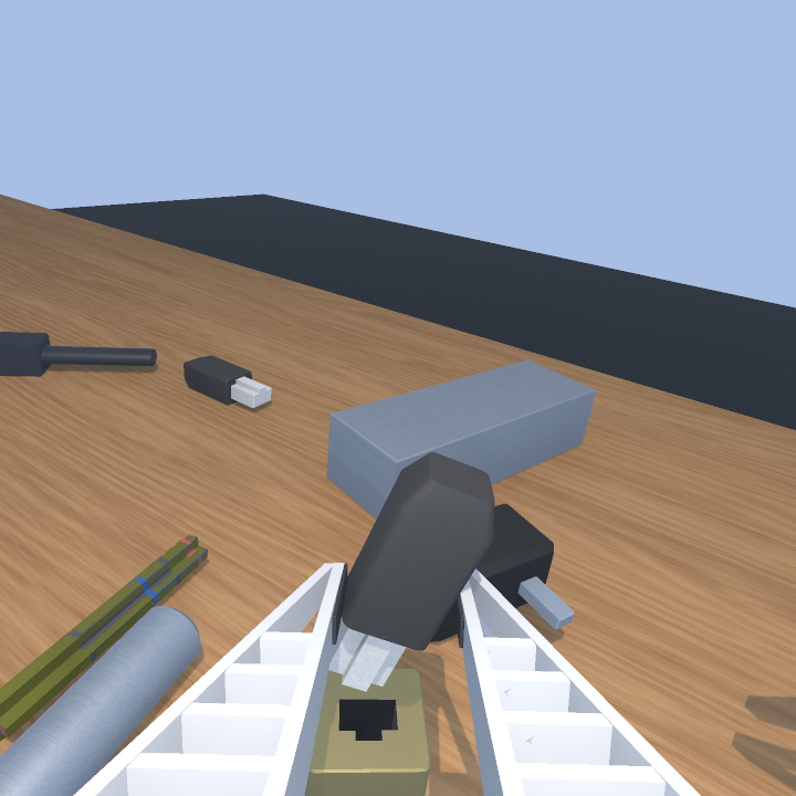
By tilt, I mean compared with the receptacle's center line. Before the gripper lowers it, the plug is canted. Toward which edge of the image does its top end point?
Right

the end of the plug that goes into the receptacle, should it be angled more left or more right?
right

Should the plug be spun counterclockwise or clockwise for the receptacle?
Counterclockwise

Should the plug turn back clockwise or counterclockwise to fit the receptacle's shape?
counterclockwise

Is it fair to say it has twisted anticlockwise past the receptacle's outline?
No

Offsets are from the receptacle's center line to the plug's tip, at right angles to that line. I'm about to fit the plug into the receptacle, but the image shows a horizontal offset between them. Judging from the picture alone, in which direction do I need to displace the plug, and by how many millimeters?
Right, 3.6 mm.
